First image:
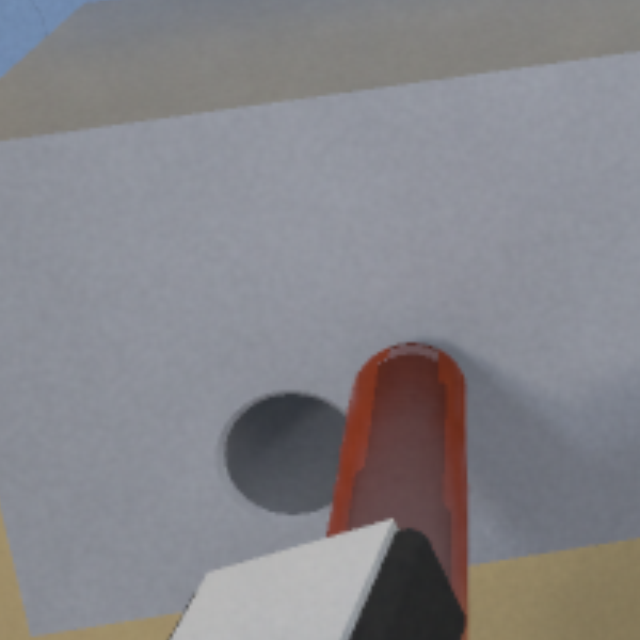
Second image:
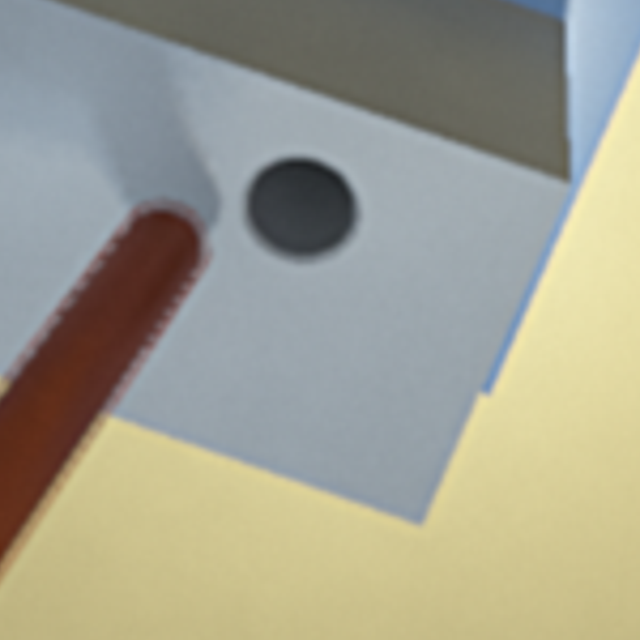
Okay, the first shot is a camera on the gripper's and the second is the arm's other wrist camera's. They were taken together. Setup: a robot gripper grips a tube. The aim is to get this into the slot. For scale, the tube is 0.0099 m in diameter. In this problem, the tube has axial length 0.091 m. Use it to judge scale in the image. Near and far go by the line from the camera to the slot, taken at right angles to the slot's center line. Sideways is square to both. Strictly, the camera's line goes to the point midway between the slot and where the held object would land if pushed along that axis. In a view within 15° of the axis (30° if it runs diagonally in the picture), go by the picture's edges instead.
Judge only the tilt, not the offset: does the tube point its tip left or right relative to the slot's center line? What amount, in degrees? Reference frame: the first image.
4° left

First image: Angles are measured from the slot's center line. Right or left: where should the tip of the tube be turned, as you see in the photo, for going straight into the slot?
right

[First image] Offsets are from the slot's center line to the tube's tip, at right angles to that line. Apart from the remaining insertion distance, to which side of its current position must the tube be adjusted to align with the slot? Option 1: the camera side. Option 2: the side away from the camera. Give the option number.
2

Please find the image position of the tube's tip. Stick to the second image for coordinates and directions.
[170, 236]

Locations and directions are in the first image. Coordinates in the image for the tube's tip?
[409, 395]

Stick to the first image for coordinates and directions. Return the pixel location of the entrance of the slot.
[291, 458]

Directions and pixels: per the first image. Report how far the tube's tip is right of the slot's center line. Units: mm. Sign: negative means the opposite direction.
7.6

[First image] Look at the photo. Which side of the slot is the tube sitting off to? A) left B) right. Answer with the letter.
B

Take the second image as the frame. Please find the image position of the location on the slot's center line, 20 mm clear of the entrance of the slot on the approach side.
[273, 304]

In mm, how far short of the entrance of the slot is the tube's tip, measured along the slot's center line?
4.0 mm

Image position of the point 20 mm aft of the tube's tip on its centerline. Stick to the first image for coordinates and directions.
[402, 474]

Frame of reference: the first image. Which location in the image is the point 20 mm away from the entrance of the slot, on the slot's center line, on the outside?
[241, 574]

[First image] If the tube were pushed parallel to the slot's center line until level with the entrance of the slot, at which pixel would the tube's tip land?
[415, 375]

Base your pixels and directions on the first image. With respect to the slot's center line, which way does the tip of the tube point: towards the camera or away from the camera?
away

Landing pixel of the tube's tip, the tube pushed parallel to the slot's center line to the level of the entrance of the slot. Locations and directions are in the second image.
[178, 219]

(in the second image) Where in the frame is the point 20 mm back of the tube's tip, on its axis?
[96, 341]

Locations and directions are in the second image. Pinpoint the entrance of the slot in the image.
[300, 209]
